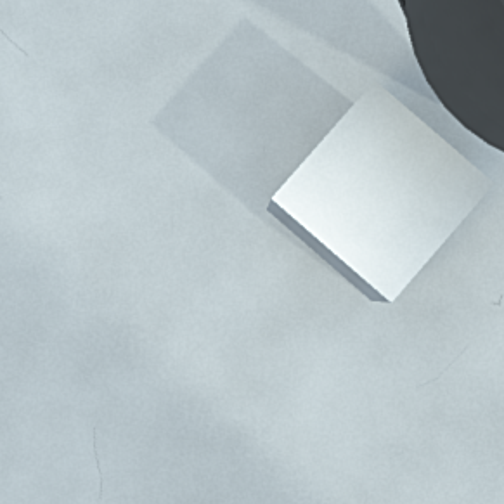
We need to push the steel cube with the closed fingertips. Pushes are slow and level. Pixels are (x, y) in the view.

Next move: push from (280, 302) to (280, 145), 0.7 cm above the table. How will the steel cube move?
It slides, and turns clockwise by about 35° (seen from above).
